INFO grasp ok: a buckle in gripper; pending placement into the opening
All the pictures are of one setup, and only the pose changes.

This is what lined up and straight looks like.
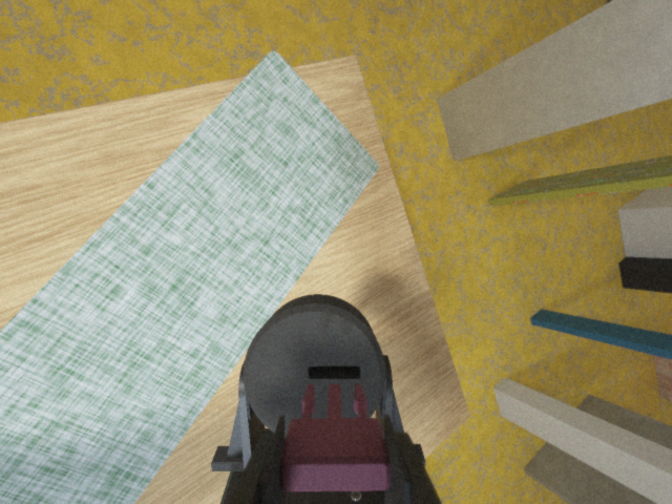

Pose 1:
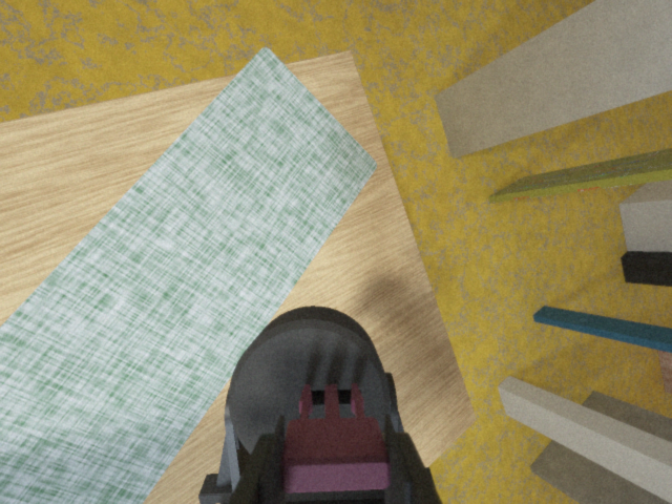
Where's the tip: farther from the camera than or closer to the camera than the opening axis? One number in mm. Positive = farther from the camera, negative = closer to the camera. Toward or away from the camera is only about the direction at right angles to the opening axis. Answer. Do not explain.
-2.5

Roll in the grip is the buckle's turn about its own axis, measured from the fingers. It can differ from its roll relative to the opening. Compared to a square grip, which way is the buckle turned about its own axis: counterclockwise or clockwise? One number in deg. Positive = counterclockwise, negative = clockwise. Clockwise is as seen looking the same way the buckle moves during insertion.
0

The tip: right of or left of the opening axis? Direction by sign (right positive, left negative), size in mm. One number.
-0.3

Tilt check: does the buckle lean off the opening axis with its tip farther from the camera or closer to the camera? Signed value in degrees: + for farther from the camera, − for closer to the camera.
0
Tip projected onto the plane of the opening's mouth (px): (330, 389)

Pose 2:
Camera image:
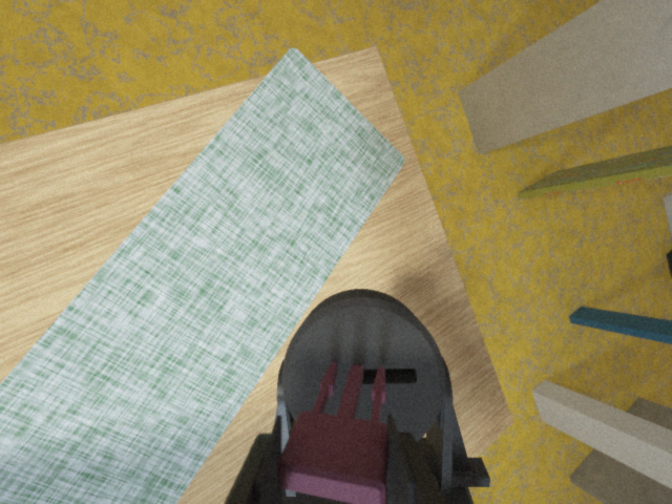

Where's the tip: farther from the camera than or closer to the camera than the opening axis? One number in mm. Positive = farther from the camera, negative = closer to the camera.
-3.8

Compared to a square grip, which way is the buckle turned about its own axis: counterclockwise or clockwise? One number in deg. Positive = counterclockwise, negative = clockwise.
2

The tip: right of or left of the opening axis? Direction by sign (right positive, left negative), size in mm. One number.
-9.0

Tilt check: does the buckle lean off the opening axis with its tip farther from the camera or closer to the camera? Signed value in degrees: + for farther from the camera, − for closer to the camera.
-15
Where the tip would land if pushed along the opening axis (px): (357, 367)

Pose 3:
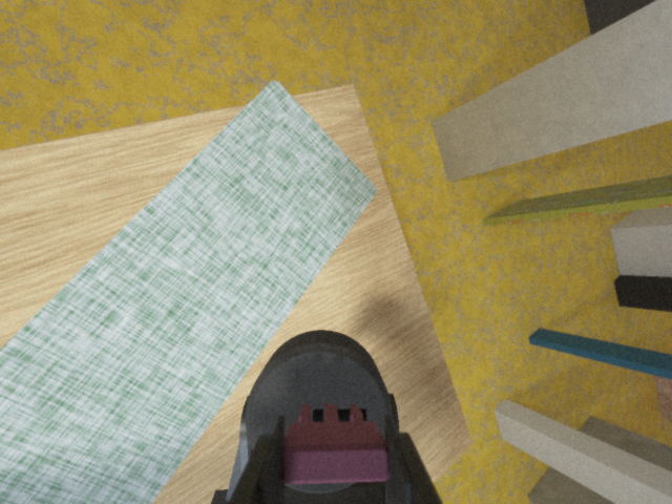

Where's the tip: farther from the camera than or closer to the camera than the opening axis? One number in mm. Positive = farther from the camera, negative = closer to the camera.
-7.2

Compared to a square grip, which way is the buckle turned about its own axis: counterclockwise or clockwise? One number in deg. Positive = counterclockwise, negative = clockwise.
0

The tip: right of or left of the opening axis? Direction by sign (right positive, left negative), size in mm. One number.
-3.5

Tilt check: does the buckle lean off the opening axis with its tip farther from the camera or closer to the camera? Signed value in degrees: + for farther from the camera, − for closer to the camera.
10
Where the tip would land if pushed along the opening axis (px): (329, 396)

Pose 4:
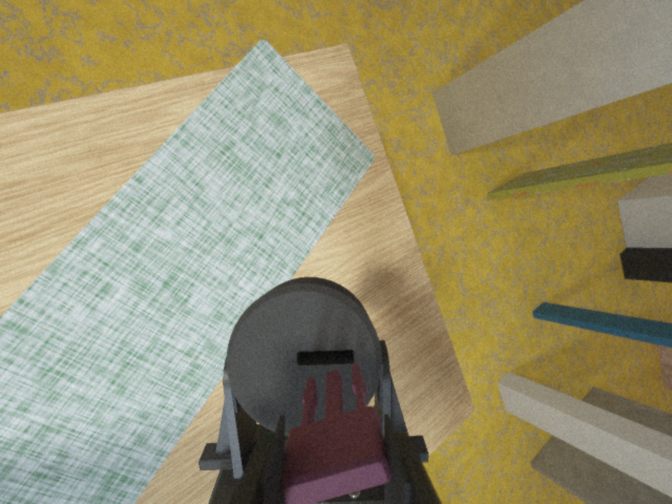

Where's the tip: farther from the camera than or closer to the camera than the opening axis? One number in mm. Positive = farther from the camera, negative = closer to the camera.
3.9

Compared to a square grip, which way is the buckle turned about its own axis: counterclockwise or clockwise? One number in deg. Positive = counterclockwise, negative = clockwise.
18

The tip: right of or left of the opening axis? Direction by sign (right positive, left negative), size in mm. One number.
3.2

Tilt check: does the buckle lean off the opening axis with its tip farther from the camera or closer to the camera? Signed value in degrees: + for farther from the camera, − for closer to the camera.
-10
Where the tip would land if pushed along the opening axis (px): (334, 369)

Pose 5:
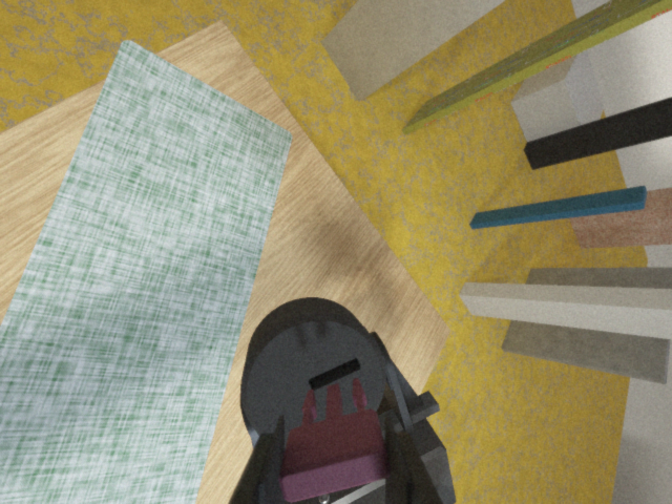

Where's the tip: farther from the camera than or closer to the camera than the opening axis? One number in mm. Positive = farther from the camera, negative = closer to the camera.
-1.5

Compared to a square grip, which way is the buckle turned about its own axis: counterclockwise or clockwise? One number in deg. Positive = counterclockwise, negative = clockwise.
14

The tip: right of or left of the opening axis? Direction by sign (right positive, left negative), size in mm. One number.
-2.1

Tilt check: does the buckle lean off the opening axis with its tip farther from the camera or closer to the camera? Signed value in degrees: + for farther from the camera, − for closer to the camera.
8
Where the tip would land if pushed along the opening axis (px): (328, 372)

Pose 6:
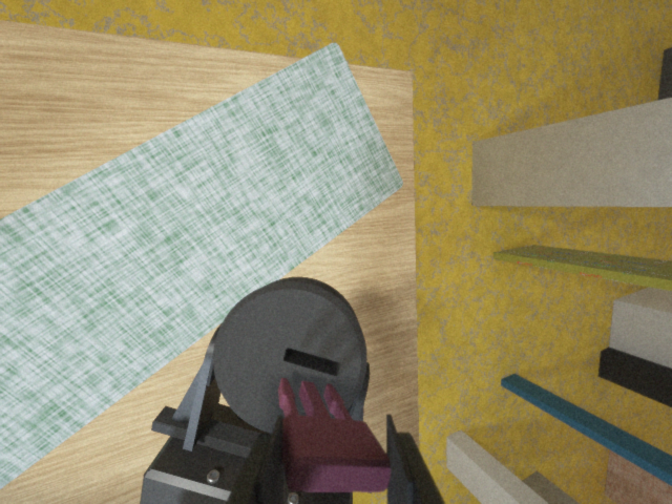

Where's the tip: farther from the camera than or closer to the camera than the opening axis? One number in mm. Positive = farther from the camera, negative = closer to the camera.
5.9

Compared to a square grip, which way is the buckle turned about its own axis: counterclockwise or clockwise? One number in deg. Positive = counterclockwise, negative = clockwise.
-16

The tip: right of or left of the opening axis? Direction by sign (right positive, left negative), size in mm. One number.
-0.5

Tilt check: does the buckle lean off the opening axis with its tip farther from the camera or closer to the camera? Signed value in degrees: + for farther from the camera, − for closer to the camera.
-2
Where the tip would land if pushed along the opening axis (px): (307, 378)

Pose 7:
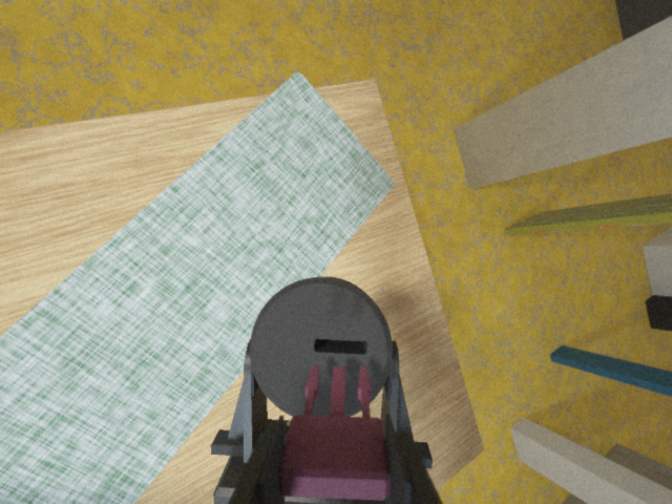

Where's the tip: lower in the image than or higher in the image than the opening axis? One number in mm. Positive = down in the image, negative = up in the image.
4.6

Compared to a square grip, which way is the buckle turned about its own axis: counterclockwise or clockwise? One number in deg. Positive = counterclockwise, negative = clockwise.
0

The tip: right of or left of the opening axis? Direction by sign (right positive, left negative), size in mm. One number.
-0.1

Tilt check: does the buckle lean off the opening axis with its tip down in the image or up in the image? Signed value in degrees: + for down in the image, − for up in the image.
-18
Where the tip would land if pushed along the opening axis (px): (340, 359)
